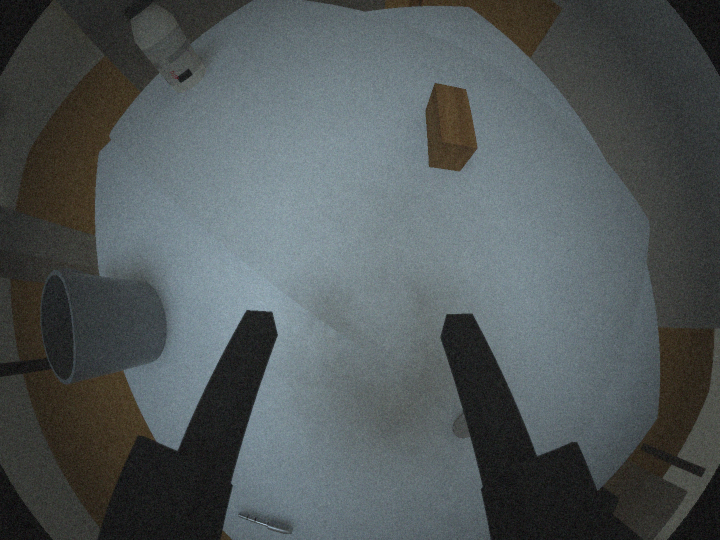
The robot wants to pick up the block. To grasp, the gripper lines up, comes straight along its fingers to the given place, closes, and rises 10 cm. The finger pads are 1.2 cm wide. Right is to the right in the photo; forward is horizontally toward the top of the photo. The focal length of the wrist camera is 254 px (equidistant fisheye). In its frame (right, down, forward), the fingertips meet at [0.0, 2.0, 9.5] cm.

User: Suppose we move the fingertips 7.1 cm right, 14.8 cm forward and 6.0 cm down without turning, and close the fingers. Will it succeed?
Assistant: Yes

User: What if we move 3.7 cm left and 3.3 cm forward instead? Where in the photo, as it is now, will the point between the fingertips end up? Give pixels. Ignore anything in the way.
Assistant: [267, 238]

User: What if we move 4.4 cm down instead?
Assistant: [359, 315]

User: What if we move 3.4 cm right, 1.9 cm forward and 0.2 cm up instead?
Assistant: [445, 272]

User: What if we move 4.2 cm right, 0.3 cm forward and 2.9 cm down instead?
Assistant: [441, 310]
